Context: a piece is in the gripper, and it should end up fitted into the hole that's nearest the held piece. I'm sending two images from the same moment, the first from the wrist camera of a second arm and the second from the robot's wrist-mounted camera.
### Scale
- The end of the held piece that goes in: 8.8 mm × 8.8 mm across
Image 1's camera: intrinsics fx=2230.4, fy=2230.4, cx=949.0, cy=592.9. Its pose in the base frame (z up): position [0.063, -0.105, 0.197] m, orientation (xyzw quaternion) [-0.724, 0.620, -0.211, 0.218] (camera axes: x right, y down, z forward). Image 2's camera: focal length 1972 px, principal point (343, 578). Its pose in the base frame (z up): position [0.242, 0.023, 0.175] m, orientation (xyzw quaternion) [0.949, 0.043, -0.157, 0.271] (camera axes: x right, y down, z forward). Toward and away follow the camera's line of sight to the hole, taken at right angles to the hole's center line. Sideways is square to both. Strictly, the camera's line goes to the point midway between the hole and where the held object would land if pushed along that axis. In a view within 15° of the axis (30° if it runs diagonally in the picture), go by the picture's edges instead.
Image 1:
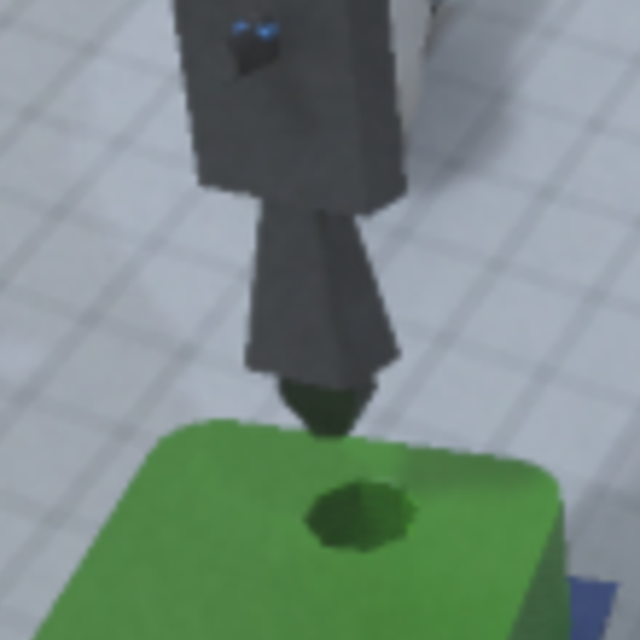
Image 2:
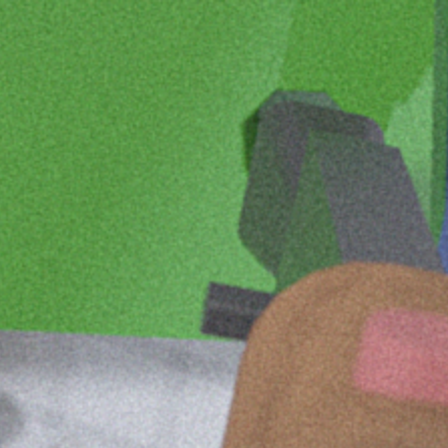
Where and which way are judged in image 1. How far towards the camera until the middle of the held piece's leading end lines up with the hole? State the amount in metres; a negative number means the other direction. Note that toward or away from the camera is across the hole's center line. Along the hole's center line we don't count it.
0.0024
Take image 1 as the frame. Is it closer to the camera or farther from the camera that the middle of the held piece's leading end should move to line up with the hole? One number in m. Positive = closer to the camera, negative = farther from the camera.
0.0024
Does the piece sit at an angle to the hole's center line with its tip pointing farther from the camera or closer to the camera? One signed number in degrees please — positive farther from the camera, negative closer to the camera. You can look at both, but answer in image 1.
-12
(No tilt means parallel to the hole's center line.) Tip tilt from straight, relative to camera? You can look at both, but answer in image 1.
12° toward the camera.
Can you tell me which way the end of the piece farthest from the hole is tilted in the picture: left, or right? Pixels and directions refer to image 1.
Right
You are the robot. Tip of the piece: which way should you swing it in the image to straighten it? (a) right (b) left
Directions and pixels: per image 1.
a
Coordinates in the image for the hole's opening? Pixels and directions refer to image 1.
(362, 513)
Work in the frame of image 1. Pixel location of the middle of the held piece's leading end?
(331, 431)
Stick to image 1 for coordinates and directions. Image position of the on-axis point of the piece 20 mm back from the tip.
(308, 235)
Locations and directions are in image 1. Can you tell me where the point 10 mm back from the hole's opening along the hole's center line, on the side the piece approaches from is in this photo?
(349, 434)
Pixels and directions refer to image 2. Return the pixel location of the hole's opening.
(301, 149)
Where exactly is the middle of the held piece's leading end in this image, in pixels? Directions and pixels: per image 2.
(304, 158)
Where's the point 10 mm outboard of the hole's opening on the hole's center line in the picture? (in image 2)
(284, 191)
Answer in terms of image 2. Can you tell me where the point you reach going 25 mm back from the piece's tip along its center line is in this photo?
(327, 262)
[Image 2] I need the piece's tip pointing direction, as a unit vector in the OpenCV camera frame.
[-0.08, -0.48, 0.87]
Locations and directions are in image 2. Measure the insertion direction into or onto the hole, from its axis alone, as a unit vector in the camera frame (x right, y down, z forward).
[0.13, -0.52, 0.84]
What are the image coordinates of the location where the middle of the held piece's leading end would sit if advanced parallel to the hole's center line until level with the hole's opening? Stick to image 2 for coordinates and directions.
(319, 123)
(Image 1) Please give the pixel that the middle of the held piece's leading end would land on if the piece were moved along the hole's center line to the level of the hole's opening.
(343, 500)
